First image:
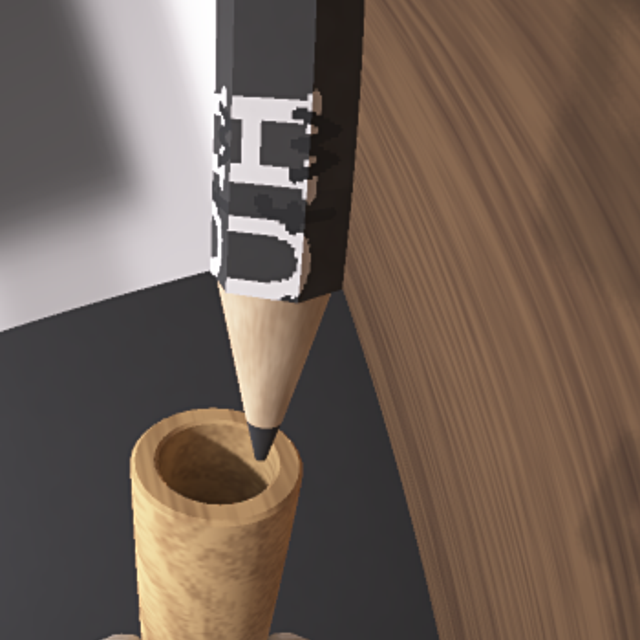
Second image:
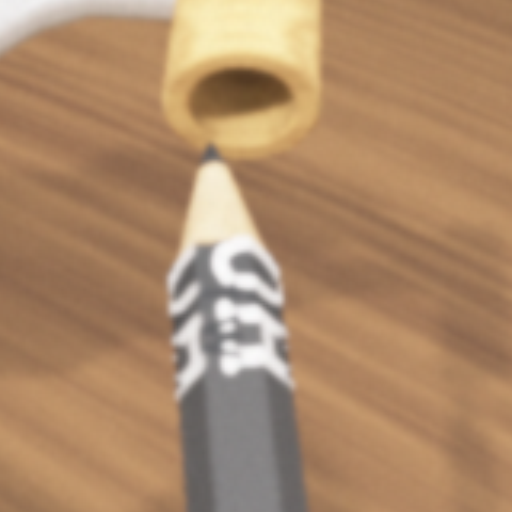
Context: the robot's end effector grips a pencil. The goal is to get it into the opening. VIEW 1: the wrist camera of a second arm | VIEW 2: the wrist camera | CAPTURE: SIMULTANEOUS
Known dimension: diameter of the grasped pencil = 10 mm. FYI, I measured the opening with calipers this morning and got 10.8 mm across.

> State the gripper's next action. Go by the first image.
Swing the pencil's tail end 7° towards the camera, pivoting on its leading end. Move the pencil 0.38 cm left and 0.20 cm away from the camera. Then push it straight in.
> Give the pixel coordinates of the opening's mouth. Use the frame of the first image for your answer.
x=217, y=458
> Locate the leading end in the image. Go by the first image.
x=260, y=458
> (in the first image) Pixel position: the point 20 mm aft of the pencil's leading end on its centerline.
x=278, y=225
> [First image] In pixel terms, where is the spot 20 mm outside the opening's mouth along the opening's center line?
x=230, y=251
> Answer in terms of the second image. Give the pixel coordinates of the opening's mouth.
x=241, y=108
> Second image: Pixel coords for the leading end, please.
x=210, y=145
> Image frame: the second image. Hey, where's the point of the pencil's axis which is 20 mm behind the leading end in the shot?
x=226, y=304
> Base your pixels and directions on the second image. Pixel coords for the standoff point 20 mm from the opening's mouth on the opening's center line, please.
x=233, y=263
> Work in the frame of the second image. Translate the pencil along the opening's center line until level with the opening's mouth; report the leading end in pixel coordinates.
x=212, y=128
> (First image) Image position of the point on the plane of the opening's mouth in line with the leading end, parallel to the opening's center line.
x=257, y=478
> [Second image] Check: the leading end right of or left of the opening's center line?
Left
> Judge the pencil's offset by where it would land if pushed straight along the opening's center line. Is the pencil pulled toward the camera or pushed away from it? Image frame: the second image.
pushed
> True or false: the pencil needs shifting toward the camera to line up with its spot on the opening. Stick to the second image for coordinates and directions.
True
